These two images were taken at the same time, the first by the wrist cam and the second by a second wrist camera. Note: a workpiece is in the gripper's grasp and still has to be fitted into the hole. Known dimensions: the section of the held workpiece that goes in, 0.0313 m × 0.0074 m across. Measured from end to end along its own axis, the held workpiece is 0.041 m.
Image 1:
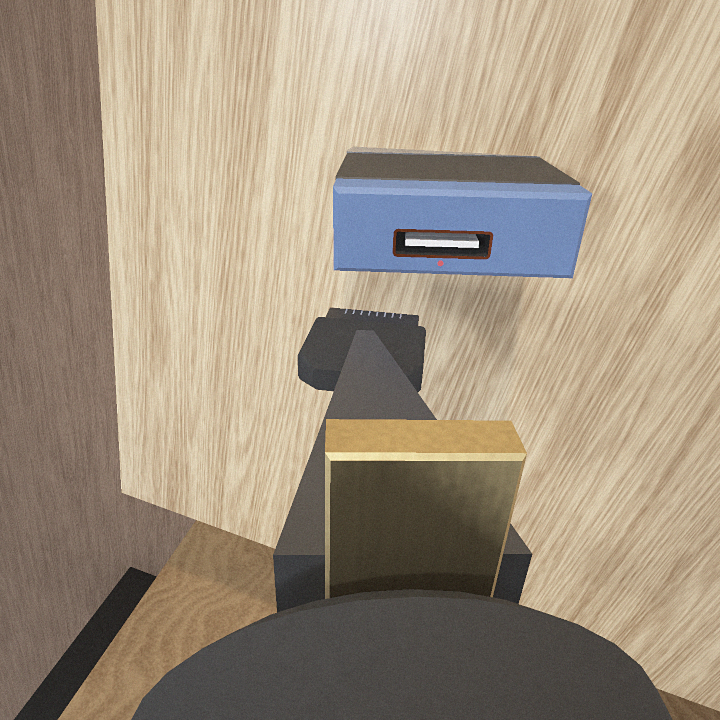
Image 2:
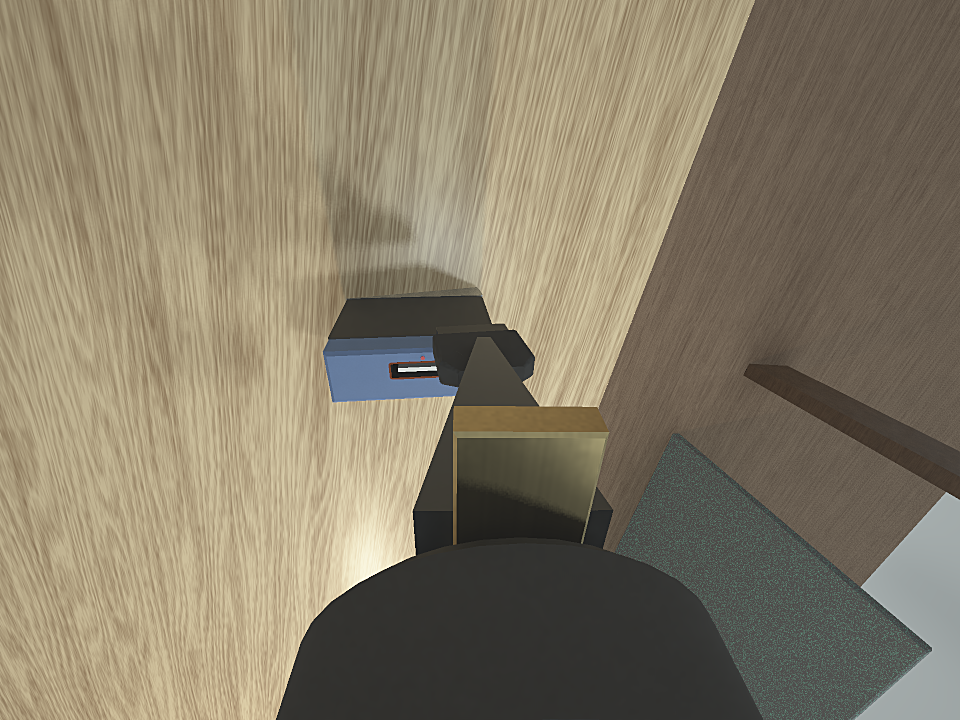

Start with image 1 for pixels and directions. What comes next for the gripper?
Swing the workpiece's tail end 5.3° right, pivoting on its leading end. Shift the workpiece 25.6 mm right and 21.5 mm closer to the camera. Then push it straight in.
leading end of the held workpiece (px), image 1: (373, 320)
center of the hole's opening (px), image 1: (442, 244)
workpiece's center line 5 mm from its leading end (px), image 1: (371, 326)
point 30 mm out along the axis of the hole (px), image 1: (450, 275)
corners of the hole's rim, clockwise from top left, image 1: (396, 231), (490, 234), (487, 256), (395, 253)
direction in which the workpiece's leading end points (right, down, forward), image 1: [0.14, -0.50, 0.85]
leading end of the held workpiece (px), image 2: (470, 332)
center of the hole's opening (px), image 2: (423, 369)
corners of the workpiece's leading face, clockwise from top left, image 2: (435, 326), (504, 323), (503, 337), (436, 341)
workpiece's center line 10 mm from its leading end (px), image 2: (475, 341)
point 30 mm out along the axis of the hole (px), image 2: (423, 404)
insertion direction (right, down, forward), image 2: [-0.12, -0.48, 0.87]
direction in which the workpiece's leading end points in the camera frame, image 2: [-0.21, -0.46, 0.86]
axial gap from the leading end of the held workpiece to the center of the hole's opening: 10.9 mm
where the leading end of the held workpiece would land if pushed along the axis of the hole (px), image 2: (468, 322)
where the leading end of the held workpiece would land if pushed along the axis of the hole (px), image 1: (374, 307)
